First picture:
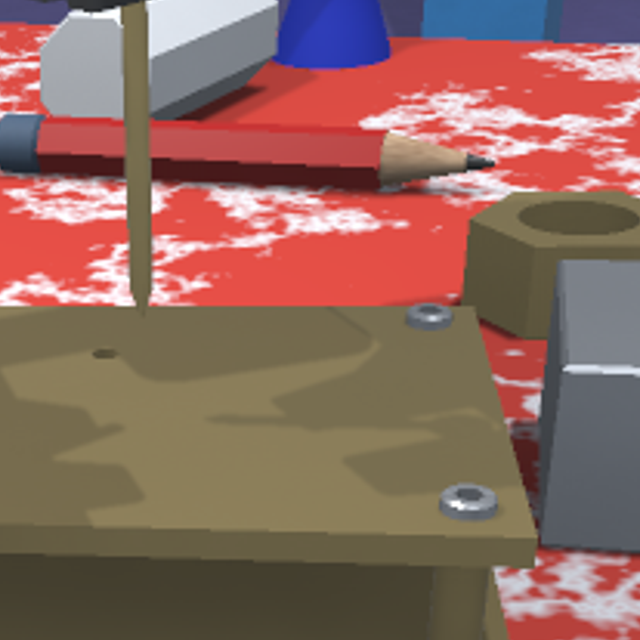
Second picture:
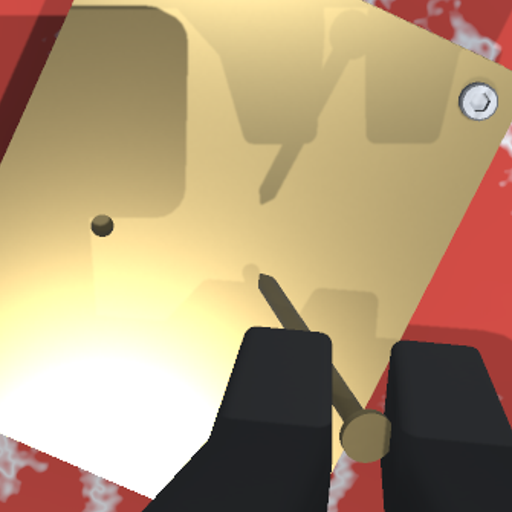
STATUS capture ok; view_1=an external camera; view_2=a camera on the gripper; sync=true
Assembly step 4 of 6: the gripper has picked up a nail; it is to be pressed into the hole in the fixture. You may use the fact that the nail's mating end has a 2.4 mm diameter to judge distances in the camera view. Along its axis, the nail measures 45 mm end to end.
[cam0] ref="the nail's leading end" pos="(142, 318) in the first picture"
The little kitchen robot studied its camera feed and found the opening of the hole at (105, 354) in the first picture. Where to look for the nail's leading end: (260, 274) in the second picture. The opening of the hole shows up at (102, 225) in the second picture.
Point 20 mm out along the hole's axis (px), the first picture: (104, 184)
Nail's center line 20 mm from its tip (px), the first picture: (137, 135)
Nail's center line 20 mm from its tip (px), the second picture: (300, 335)
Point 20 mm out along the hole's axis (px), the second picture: (96, 264)
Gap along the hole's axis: 11.9 mm
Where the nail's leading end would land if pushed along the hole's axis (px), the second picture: (254, 251)
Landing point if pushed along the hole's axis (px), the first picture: (141, 425)
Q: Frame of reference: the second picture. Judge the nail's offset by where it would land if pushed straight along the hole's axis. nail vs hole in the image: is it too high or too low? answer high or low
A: low
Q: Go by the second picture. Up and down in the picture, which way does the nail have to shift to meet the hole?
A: Up
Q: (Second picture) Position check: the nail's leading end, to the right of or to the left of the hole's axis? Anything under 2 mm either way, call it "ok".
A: Right
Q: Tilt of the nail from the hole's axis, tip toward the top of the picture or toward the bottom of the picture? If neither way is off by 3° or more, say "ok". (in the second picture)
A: Up
